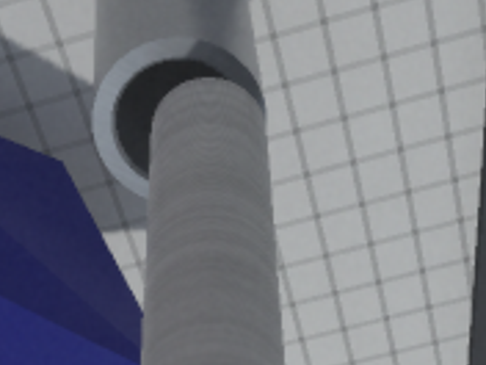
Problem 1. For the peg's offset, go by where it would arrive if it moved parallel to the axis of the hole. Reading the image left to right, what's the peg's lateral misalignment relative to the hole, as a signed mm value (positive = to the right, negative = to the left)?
+4 mm
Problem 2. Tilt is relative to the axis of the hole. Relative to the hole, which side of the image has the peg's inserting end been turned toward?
Right
